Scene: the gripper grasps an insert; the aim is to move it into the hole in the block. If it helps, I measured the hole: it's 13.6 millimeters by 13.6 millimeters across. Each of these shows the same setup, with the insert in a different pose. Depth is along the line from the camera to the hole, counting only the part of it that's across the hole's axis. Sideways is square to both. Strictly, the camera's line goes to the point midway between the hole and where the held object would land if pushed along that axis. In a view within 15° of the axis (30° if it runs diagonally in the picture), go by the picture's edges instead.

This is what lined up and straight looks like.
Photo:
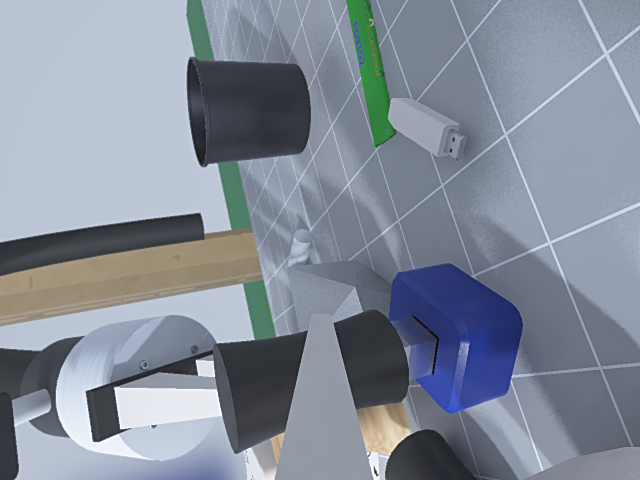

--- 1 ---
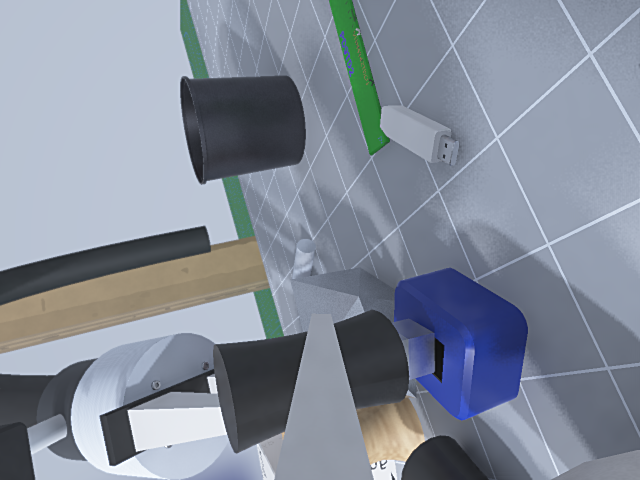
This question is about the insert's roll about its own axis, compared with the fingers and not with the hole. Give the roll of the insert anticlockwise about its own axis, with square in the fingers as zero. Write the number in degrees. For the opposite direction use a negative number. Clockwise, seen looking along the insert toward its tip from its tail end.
12
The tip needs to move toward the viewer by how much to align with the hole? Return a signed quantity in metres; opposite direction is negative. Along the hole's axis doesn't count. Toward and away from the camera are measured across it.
0.0001
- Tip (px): (422, 344)
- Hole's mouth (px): (429, 352)
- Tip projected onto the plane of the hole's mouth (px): (425, 343)
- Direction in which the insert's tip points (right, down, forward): [0.92, -0.14, 0.37]

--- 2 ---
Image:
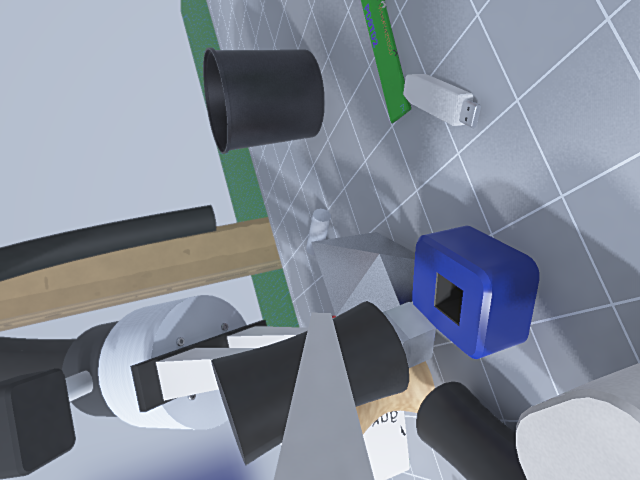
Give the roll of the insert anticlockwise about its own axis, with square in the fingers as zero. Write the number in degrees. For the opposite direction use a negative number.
-9
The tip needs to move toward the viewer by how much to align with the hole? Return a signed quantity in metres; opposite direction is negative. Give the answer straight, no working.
-0.0076
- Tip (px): (421, 329)
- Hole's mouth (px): (447, 298)
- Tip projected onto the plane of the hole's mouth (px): (467, 314)
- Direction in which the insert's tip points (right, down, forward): [0.90, -0.28, 0.33]
